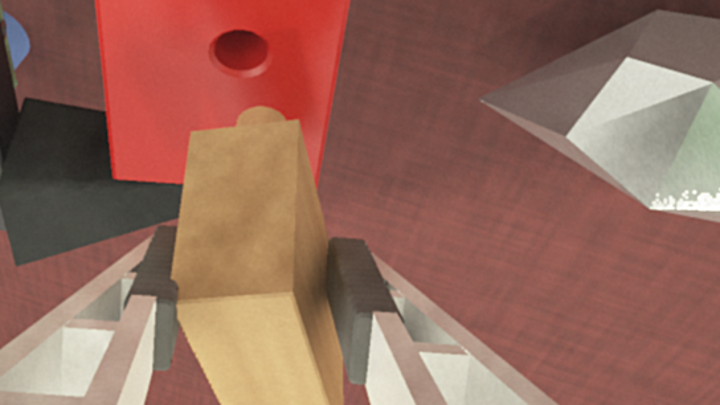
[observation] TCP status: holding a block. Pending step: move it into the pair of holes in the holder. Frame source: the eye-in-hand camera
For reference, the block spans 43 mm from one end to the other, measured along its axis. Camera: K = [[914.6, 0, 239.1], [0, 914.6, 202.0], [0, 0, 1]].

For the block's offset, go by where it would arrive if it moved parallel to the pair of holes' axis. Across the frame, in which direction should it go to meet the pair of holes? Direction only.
left

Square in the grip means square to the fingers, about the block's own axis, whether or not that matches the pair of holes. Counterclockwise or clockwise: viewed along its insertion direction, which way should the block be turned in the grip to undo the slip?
It should be turned clockwise in the grip.

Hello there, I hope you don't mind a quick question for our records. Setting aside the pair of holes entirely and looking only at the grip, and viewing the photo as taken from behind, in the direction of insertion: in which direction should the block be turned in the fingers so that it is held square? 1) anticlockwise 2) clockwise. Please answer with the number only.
2

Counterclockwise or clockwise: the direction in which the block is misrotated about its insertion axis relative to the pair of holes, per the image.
counterclockwise

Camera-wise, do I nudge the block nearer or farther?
nearer

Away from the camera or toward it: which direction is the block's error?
Away from the camera.

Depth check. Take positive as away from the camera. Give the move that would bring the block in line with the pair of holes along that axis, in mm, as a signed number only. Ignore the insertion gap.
-4.0
